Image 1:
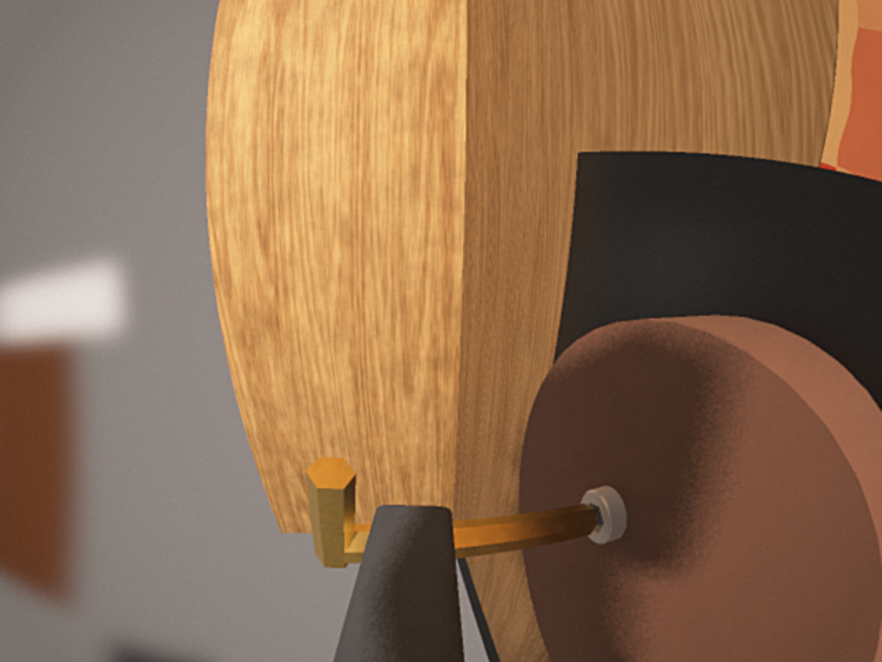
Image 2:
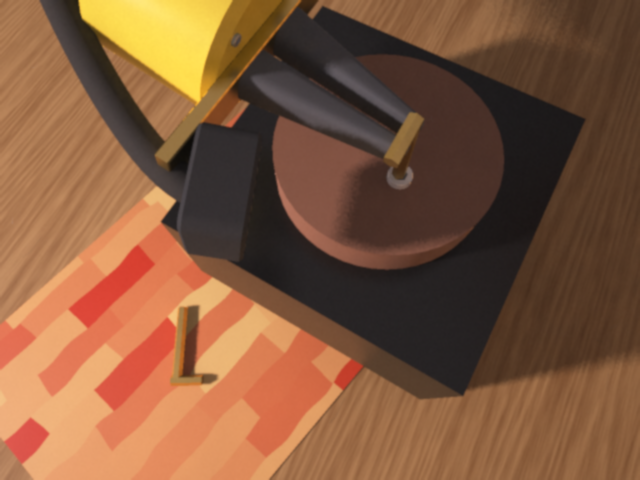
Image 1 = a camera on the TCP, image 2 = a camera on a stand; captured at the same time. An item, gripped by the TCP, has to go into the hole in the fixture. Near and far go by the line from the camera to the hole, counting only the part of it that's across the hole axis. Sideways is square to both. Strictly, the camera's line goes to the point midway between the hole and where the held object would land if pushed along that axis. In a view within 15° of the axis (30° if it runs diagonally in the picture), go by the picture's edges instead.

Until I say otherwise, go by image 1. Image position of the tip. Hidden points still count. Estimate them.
(589, 518)
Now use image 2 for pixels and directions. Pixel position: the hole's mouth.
(400, 174)
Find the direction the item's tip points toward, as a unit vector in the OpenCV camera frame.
[0.09, 0.23, 0.97]
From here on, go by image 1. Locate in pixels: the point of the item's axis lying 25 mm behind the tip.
(476, 537)
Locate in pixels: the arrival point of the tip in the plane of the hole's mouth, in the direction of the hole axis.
(597, 515)
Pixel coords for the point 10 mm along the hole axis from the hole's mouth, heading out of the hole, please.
(553, 529)
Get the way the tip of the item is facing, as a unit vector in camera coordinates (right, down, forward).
[0.97, 0.07, 0.25]
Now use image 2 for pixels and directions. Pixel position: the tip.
(398, 173)
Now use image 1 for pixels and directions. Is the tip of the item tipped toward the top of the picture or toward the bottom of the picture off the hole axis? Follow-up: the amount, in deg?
3.9° down
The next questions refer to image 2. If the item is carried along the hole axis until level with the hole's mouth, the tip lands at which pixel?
(397, 175)
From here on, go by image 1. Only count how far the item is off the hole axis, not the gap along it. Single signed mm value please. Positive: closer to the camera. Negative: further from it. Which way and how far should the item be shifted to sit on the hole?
-1.6
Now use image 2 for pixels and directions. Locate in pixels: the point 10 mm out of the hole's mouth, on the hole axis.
(404, 164)
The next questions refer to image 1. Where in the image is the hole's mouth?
(594, 517)
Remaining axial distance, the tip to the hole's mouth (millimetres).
2.2 mm
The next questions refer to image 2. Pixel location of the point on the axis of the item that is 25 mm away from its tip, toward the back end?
(404, 152)
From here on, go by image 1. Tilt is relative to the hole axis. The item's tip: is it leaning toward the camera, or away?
away
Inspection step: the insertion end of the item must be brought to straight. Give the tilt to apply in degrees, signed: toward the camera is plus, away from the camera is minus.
7.0°
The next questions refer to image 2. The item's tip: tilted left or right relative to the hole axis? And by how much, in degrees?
1.5° right
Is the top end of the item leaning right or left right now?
Left
